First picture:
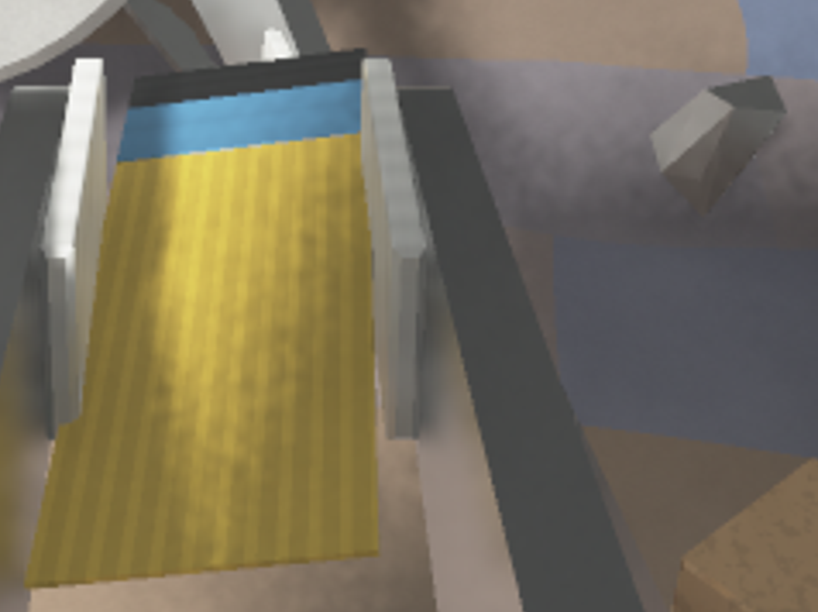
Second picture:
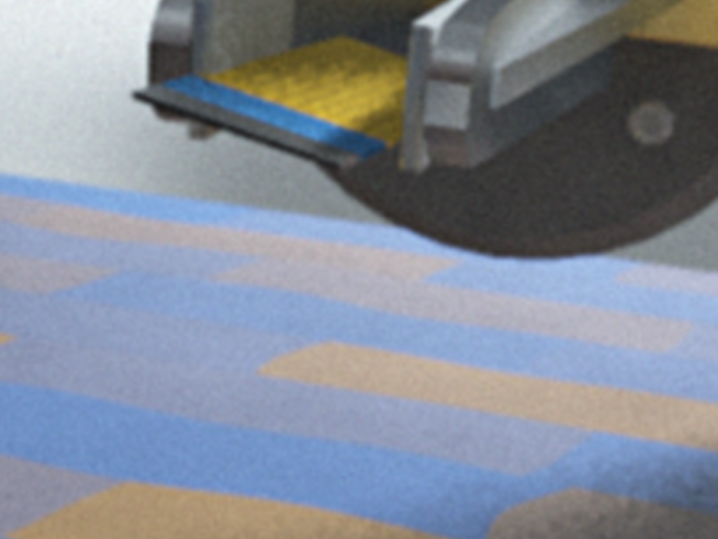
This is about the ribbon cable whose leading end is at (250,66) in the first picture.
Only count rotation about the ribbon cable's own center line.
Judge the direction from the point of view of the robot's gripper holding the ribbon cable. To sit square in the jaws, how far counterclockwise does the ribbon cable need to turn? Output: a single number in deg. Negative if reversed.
-10.0

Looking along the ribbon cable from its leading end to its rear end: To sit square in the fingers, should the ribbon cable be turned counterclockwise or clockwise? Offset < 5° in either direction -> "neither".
Counterclockwise

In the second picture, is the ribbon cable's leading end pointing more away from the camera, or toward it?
Toward

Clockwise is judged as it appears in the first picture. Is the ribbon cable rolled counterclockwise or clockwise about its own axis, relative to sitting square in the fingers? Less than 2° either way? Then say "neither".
Counterclockwise
